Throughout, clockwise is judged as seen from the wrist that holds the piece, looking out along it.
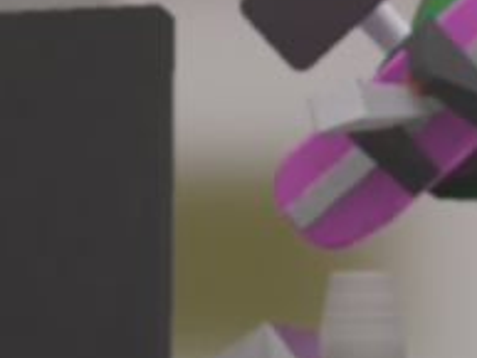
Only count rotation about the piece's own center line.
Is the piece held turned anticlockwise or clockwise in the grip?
anticlockwise
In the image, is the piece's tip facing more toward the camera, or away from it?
toward
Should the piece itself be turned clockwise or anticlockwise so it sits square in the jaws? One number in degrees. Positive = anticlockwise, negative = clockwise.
-23.3
